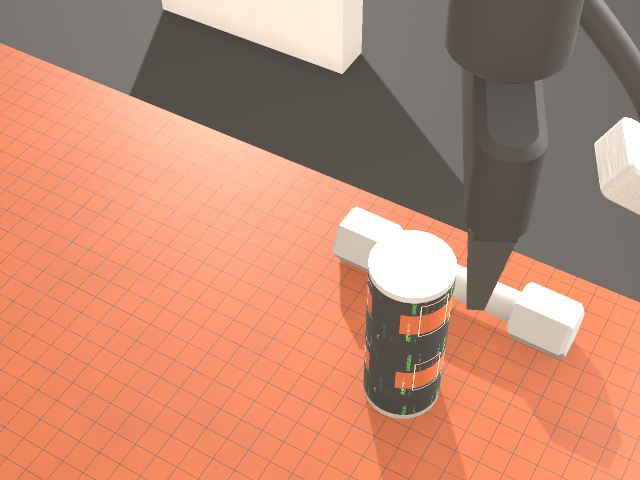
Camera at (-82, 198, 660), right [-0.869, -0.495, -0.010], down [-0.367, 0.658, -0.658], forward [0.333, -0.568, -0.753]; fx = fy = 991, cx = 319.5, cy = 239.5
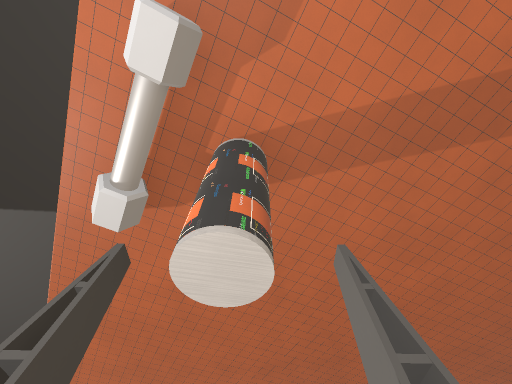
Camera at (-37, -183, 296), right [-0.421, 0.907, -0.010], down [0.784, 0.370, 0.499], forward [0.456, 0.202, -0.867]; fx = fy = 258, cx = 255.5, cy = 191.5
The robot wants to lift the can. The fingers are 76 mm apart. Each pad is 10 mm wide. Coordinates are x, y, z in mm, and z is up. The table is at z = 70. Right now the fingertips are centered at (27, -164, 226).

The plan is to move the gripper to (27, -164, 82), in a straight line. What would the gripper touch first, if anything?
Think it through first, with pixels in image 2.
Path of the gripper's tip: (231, 254) to (247, 134)
Height above the table: 156 mm to 12 mm
After 104 mm, the body of the gripper hits the can at (208, 232).
Answer: The can

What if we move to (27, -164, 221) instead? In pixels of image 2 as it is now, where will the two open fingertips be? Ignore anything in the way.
(133, 244) and (331, 245)

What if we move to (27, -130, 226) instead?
(214, 281) and (408, 282)

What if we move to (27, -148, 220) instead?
(174, 255) and (364, 256)
